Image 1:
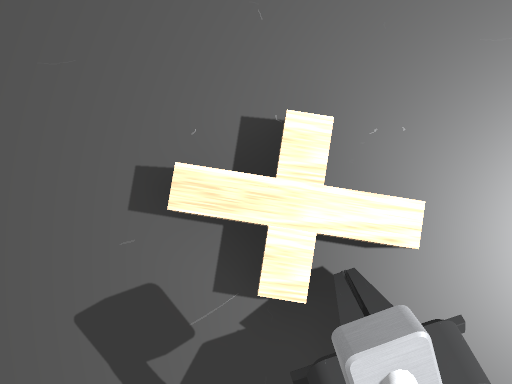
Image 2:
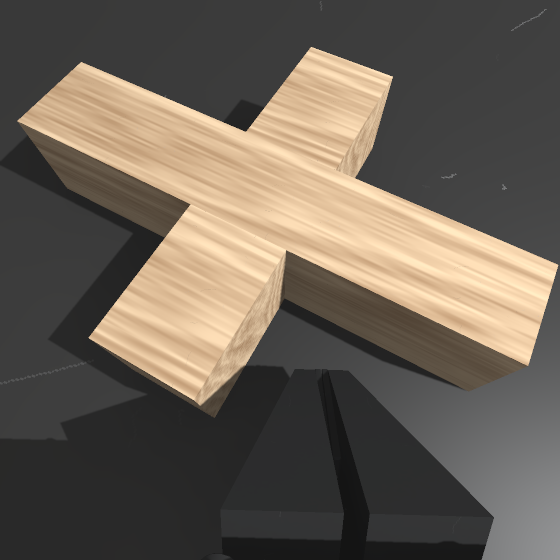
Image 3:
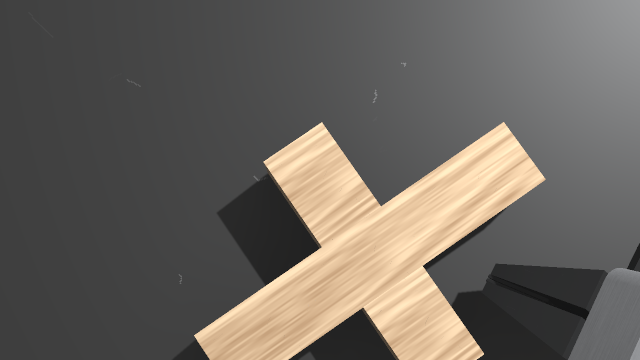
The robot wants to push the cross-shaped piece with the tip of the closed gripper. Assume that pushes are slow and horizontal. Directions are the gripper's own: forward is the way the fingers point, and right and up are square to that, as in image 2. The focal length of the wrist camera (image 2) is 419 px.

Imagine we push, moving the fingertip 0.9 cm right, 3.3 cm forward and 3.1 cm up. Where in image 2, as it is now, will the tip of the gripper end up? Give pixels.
(348, 245)

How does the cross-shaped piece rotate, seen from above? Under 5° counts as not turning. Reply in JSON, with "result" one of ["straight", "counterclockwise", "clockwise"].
{"result": "counterclockwise"}

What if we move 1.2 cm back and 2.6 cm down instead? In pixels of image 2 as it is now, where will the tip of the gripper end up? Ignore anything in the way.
(317, 509)
